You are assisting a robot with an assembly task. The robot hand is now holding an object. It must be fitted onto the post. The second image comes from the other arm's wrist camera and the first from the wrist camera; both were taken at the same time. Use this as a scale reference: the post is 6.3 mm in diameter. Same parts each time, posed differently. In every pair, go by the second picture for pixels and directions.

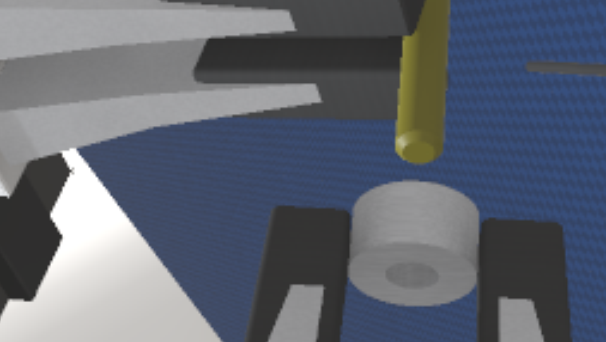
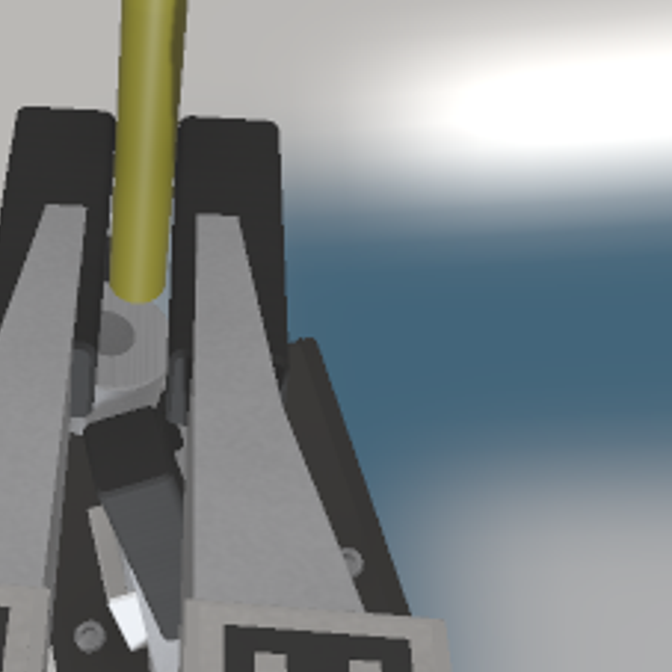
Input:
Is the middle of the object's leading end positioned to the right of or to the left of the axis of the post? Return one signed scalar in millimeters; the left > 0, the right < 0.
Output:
3
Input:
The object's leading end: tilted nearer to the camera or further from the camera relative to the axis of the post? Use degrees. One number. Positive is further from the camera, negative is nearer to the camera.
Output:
2
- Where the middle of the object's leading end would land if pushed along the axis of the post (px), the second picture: (108, 290)
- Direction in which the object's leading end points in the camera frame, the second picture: [0.15, -0.70, -0.70]

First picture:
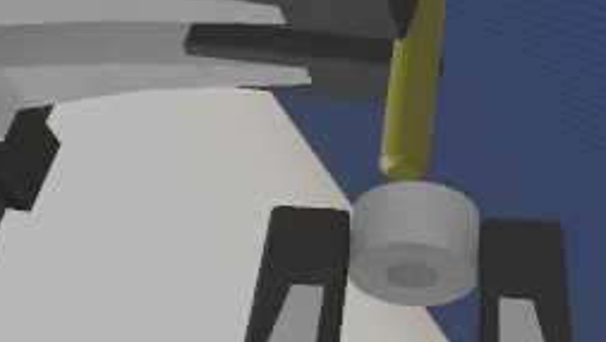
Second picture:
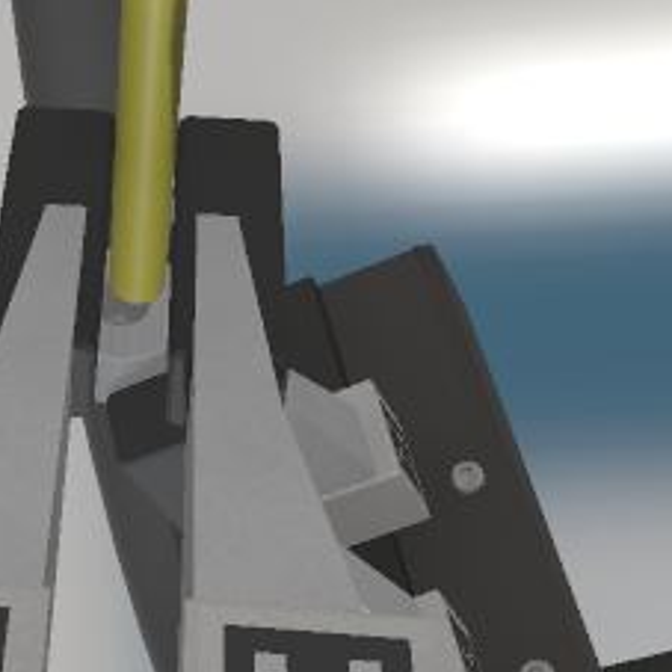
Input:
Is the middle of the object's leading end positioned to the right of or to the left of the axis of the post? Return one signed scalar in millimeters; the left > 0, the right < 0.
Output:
2
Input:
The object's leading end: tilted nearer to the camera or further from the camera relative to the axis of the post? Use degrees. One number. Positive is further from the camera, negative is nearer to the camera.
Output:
-3
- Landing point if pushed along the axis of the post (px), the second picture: (122, 273)
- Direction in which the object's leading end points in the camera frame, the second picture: [-0.04, -0.66, -0.75]

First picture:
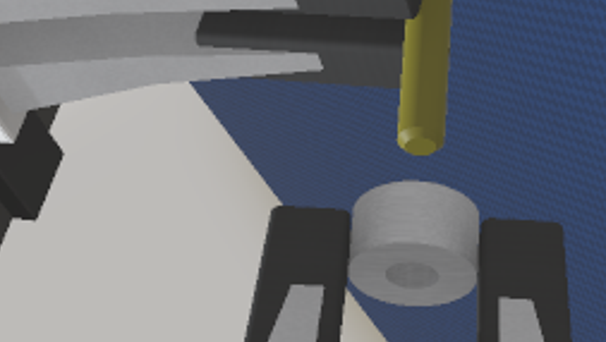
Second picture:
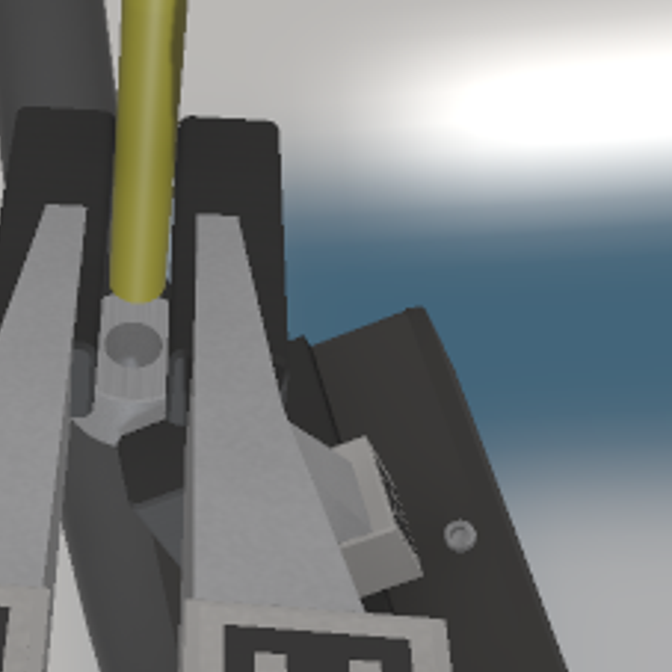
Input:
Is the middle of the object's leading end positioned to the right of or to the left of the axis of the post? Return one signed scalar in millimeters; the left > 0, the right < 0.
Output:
0
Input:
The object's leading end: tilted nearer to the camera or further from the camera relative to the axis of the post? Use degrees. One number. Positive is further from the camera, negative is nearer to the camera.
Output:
0
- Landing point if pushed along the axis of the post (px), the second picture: (136, 287)
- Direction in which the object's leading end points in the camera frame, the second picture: [-0.01, -0.69, -0.73]

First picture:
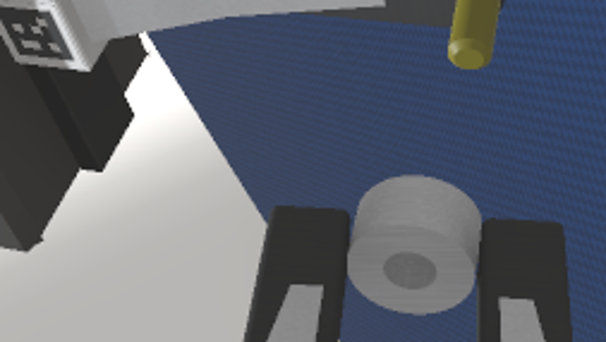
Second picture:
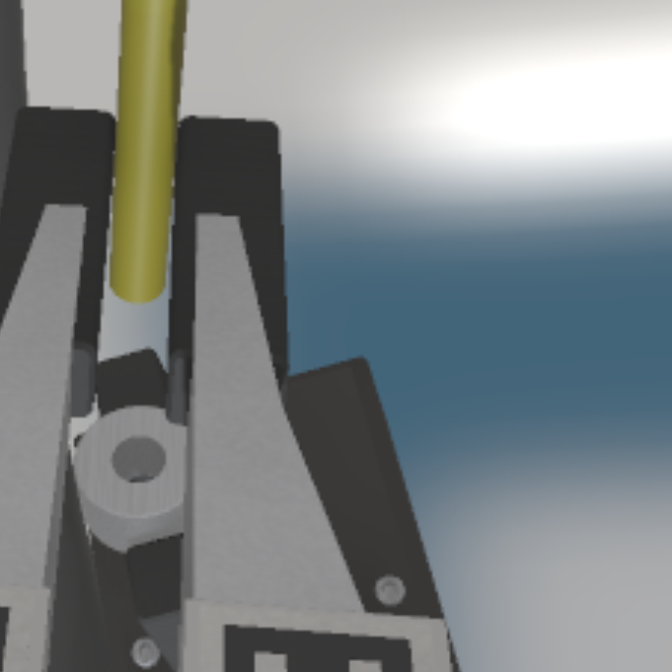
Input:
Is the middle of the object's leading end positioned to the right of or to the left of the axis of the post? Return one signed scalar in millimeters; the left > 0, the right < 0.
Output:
-2
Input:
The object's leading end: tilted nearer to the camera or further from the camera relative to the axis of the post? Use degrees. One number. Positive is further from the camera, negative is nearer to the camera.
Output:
-2
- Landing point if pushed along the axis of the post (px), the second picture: (149, 304)
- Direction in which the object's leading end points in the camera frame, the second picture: [-0.13, -0.66, -0.74]

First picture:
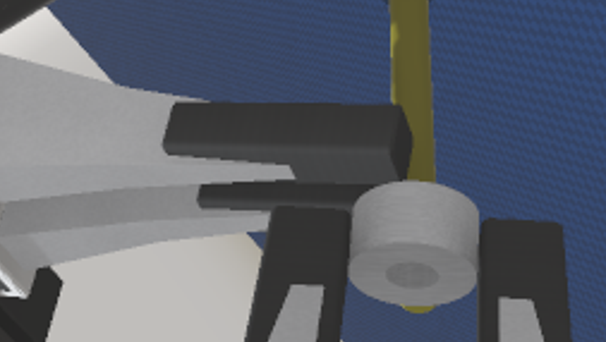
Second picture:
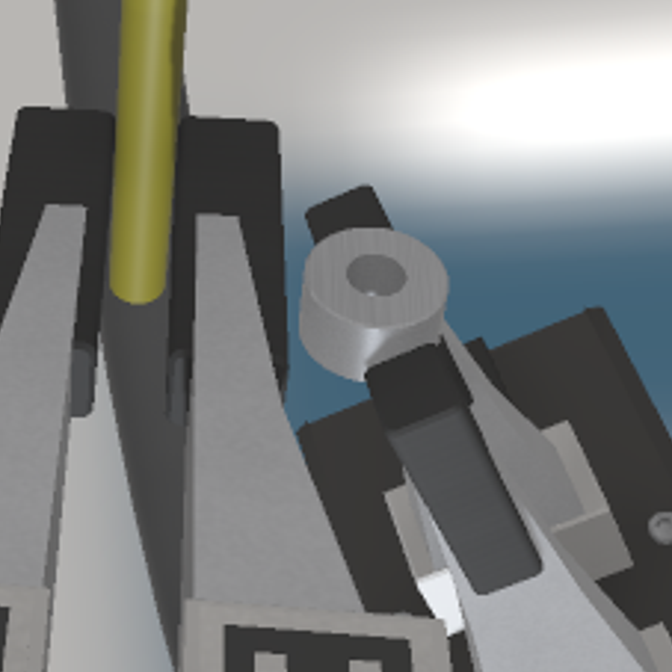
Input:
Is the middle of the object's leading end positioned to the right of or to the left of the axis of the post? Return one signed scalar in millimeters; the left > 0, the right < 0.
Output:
-26
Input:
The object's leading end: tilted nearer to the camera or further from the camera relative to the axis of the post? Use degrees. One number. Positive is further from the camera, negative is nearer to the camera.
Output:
4
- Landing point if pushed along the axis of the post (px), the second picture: (377, 270)
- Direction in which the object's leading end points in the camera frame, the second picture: [-0.03, -0.74, -0.67]
